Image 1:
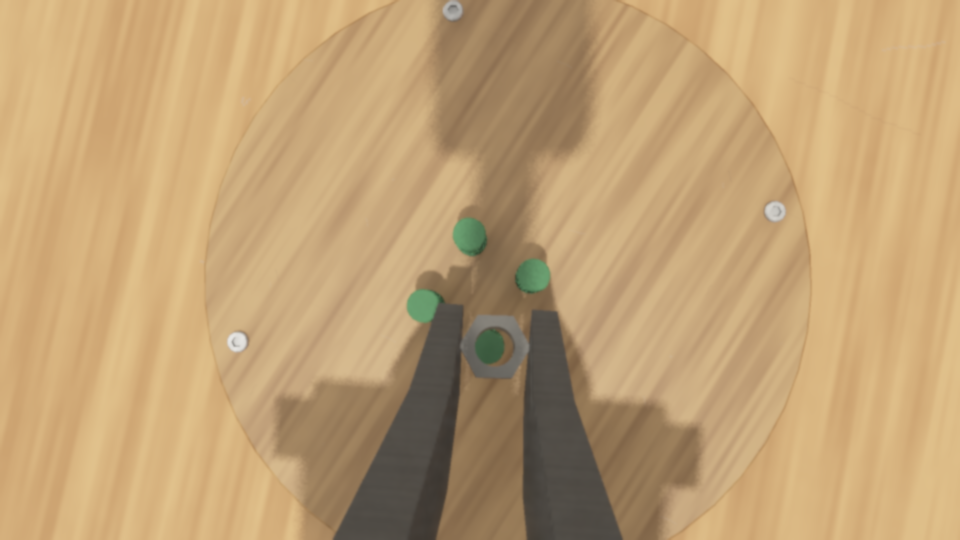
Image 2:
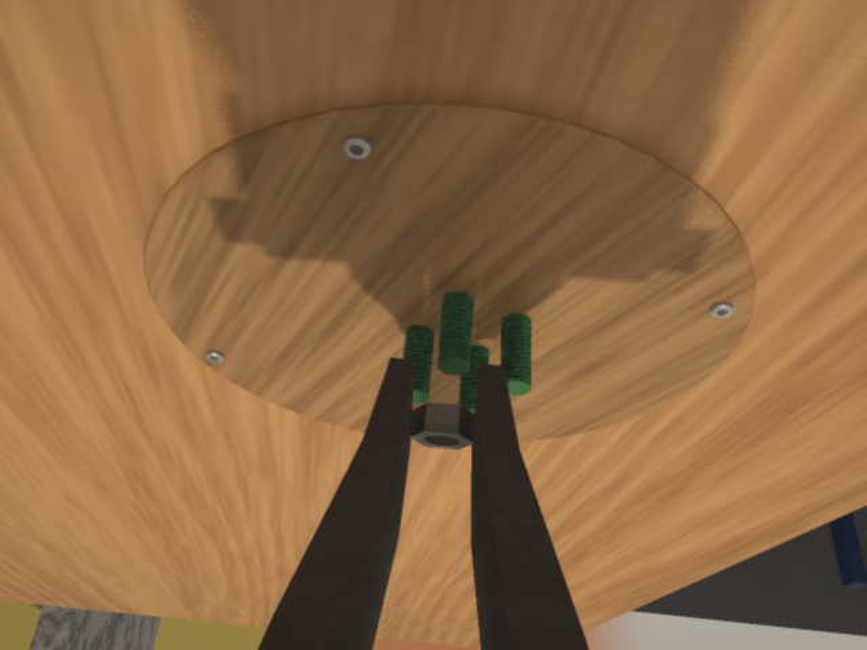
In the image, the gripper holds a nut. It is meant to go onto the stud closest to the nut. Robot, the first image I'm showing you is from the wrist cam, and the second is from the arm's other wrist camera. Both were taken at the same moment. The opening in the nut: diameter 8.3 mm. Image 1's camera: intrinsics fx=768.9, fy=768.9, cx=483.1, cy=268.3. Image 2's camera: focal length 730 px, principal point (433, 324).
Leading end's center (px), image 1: (493, 348)
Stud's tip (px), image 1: (487, 347)
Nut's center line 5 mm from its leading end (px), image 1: (494, 346)
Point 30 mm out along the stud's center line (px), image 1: (485, 356)
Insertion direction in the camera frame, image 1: [0.02, 0.05, 1.00]
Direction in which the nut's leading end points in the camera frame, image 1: [-0.01, 0.17, 0.99]
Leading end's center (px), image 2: (444, 411)
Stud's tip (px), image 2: (453, 368)
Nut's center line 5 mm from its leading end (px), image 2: (442, 433)
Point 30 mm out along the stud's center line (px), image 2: (445, 491)
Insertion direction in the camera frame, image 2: [0.07, -0.85, 0.52]
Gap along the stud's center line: 11.1 mm
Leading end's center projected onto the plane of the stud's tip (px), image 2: (447, 368)
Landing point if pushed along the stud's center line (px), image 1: (494, 345)

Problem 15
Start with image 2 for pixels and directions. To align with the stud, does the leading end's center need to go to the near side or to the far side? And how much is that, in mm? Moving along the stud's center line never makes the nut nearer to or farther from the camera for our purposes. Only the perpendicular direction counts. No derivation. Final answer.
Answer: Near side, 0.5 mm

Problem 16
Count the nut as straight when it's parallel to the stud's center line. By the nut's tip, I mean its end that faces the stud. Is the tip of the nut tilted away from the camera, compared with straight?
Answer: No

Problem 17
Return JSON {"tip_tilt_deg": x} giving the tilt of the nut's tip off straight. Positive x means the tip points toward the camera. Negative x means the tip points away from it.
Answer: {"tip_tilt_deg": 7}

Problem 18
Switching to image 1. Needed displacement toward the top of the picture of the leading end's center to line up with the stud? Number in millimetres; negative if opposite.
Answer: -0.4

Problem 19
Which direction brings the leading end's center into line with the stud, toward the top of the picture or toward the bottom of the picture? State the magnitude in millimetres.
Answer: Down, 0.4 mm

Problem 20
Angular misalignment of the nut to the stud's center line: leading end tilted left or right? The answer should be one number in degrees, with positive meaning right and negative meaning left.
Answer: -2

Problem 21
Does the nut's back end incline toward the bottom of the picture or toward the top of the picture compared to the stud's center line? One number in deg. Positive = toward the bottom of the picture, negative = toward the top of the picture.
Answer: -7

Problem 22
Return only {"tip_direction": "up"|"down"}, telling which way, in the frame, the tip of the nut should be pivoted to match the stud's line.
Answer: {"tip_direction": "up"}
